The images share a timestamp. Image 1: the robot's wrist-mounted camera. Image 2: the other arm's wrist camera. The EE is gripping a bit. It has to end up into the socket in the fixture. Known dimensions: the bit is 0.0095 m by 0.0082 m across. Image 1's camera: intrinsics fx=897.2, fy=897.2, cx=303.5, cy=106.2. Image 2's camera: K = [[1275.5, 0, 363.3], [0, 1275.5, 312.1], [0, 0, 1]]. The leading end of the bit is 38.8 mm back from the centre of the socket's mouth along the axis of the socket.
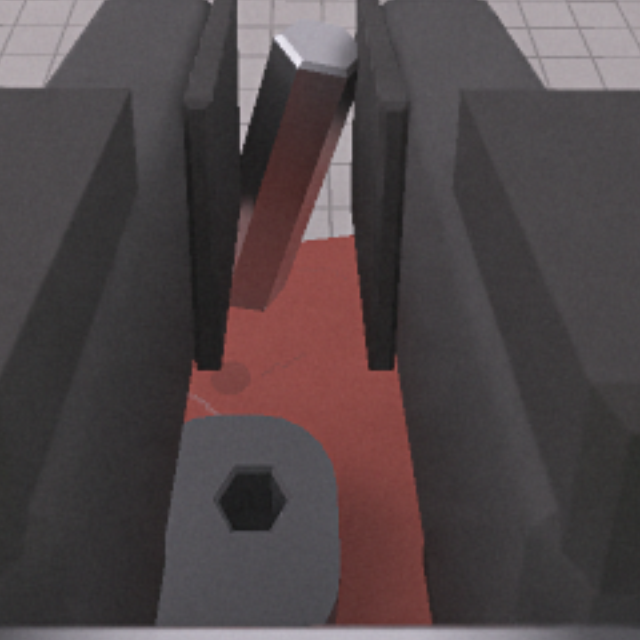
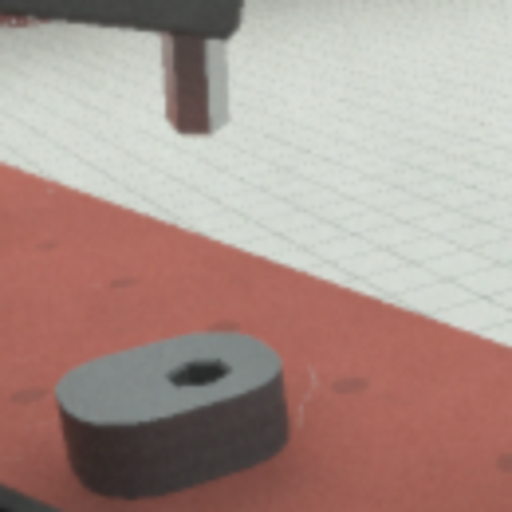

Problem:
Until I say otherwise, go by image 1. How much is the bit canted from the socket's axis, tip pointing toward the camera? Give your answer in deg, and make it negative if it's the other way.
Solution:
-1
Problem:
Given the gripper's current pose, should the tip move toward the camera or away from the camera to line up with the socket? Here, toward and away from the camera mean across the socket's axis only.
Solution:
toward
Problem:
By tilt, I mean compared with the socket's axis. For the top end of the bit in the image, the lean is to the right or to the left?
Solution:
right
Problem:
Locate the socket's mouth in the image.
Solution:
(252, 498)
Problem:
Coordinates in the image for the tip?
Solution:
(244, 284)
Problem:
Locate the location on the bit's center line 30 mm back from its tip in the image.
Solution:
(308, 90)
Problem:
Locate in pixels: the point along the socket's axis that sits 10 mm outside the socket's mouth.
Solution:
(250, 459)
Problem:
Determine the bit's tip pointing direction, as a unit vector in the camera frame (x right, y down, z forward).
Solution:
[-0.25, 0.76, 0.60]
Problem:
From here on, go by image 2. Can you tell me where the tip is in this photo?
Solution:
(198, 125)
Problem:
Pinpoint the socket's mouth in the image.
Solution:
(198, 372)
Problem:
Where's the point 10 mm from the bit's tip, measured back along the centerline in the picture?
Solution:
(194, 61)
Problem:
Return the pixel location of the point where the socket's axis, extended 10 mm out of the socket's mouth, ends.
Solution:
(189, 314)
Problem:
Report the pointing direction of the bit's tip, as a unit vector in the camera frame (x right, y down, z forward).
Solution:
[-0.02, 0.83, 0.55]
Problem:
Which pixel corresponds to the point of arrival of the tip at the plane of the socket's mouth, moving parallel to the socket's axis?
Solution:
(231, 363)
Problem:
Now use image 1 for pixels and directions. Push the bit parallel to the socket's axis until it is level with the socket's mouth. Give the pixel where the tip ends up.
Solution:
(253, 460)
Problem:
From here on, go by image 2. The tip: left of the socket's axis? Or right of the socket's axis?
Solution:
right
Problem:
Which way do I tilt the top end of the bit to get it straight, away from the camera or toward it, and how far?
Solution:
Away from the camera, 13 degrees
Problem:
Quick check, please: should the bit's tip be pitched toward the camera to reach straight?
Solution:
Yes
